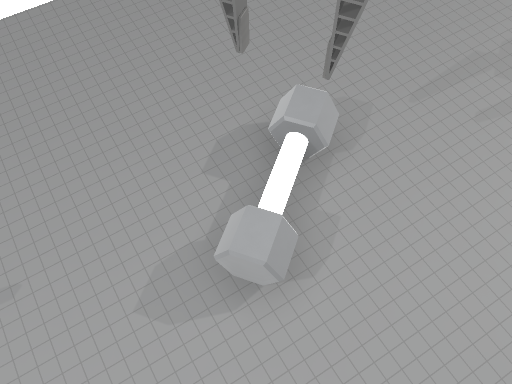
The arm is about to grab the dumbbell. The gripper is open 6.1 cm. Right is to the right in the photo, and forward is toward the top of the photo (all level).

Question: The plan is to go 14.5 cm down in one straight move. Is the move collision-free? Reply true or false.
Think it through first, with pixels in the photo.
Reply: Path of the gripper's tip: (284, 60) to (278, 169)
Height above the table: 16.7 cm to 2.2 cm
Nothing is in the way.
Answer: true
